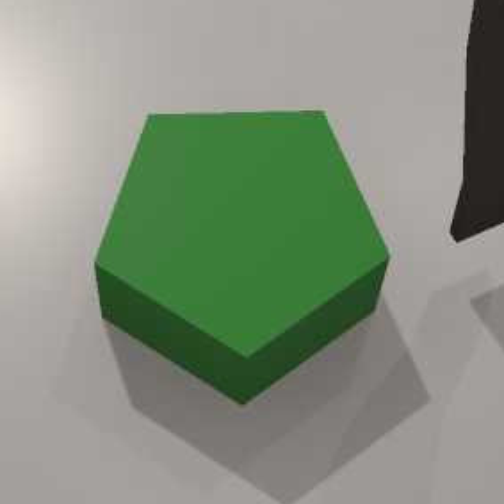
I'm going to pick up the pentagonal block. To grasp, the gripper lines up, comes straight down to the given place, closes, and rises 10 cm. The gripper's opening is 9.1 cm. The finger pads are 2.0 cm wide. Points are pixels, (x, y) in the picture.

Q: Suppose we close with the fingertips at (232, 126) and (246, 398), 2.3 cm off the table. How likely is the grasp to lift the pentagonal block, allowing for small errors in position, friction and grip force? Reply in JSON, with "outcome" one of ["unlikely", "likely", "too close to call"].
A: {"outcome": "likely"}
